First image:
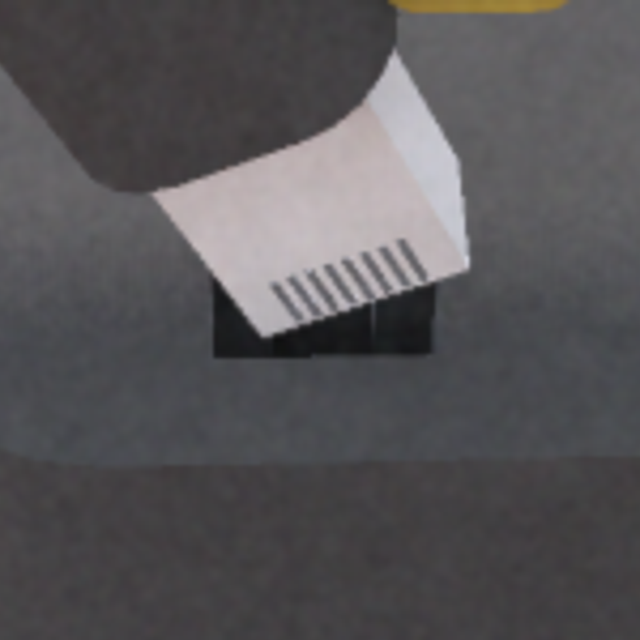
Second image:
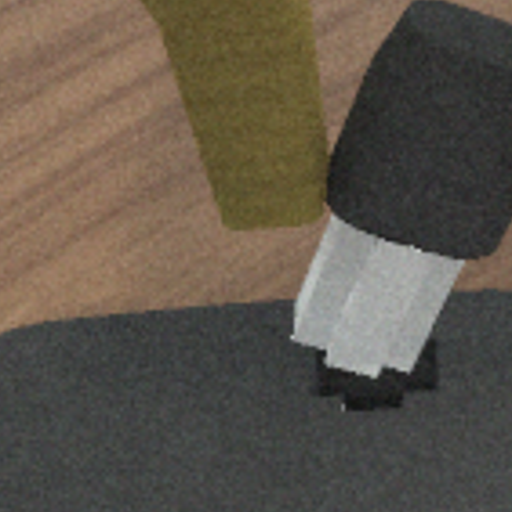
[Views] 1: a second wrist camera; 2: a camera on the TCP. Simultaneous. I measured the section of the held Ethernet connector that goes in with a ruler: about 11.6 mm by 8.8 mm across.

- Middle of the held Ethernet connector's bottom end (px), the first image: [361, 252]
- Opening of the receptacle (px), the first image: [327, 305]
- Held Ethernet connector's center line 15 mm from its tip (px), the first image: [234, 62]
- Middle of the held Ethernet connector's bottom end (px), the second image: [351, 338]
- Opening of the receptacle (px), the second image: [373, 367]
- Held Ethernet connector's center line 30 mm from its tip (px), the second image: [475, 74]
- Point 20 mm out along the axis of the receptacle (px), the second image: [355, 209]
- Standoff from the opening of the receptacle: 0.0038 m
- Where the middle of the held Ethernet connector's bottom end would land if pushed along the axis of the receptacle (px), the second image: [355, 366]
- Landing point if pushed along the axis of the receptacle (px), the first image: [360, 308]

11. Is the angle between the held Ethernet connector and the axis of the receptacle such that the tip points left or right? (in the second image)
Left

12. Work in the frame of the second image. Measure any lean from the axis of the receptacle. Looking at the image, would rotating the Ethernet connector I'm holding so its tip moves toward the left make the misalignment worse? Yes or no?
Yes

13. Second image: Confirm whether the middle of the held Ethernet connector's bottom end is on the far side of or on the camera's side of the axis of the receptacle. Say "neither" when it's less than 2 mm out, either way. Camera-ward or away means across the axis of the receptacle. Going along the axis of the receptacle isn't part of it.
neither

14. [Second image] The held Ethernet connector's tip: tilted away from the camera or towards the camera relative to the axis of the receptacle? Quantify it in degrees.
Towards, 5°

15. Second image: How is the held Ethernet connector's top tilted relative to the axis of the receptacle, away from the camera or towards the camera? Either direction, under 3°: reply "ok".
Away

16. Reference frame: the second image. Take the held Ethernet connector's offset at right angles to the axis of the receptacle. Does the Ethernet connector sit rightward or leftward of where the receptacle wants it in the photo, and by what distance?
Leftward, 1.7 mm

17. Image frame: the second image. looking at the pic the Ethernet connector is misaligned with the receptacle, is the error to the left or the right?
to the left

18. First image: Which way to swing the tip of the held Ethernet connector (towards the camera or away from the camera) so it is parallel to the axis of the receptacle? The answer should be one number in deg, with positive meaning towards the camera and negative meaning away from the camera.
10

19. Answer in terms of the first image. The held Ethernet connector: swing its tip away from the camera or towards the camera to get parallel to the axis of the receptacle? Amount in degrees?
Towards, 10°
